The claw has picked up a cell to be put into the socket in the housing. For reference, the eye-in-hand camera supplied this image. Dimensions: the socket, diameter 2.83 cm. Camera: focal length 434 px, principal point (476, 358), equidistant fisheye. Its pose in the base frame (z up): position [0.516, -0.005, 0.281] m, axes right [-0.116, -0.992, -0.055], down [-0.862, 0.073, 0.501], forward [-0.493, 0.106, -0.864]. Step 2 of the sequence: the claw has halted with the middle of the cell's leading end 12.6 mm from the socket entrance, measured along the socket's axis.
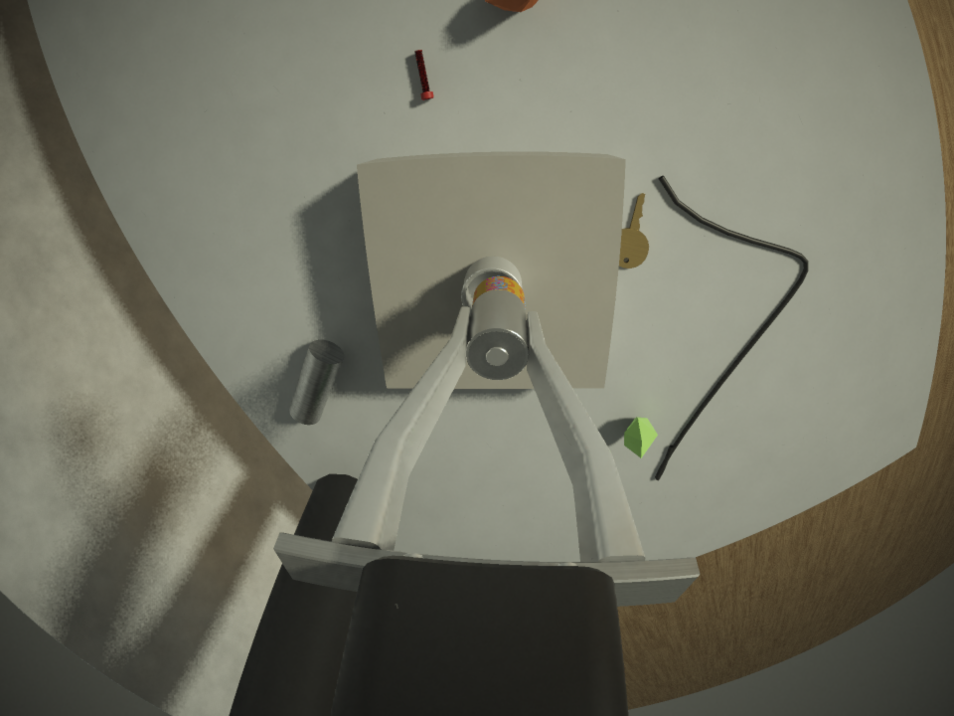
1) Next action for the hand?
Tilt the cell's tail end 5° toward the viewer, pivoting on its tip. Shift the cell 3.6 mm to the left and 4.5 mm away from the viewer. Then push it straight in.
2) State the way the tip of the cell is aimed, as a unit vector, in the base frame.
[0.09, -0.01, -1.00]
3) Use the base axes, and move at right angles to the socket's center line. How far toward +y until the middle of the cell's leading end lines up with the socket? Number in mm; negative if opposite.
4.2
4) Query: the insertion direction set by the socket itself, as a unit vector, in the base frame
[0.00, 0.00, -1.00]
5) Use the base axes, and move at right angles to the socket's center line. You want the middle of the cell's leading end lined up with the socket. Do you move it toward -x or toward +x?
-x
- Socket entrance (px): (492, 297)
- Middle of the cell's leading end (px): (499, 299)
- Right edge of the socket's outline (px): (518, 298)
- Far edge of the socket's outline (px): (491, 321)
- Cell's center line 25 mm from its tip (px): (498, 324)
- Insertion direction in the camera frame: [0.06, -0.50, 0.86]
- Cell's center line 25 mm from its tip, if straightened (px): (498, 320)
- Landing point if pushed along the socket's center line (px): (499, 290)
